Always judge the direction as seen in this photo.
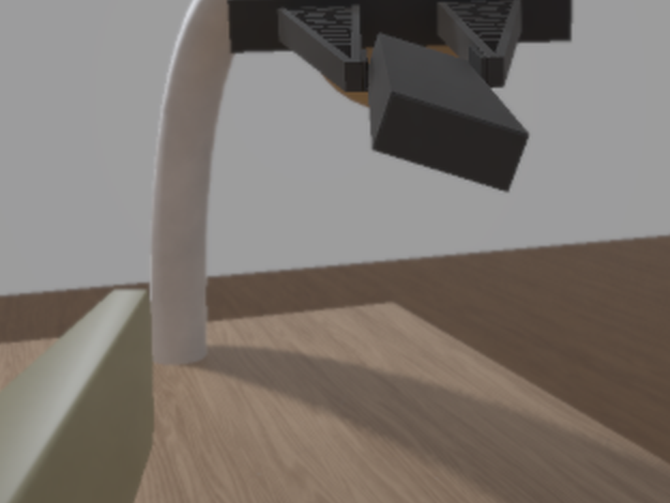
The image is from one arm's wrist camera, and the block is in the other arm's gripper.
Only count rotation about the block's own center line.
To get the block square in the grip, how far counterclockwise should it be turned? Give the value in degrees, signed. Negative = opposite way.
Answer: 20

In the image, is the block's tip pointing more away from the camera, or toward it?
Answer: Toward

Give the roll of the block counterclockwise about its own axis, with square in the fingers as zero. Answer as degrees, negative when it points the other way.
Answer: -20
